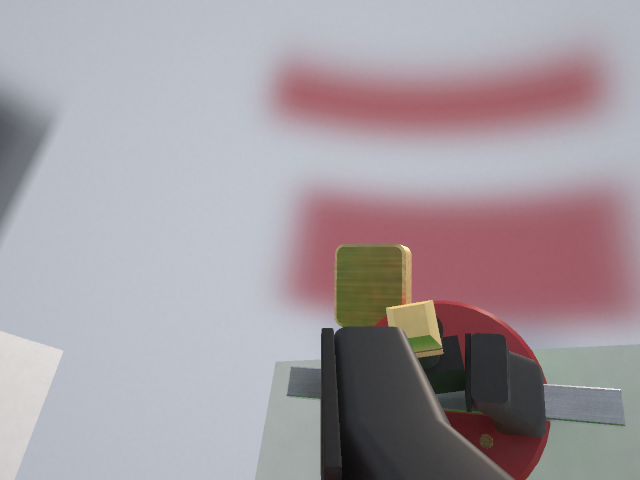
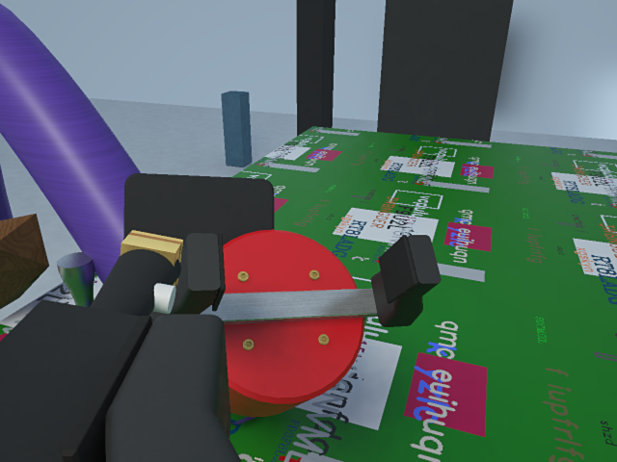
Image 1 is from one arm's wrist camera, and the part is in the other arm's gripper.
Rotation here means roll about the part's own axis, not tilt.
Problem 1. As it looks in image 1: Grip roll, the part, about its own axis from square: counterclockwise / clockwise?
Counterclockwise

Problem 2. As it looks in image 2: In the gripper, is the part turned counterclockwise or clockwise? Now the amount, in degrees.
12 deg clockwise
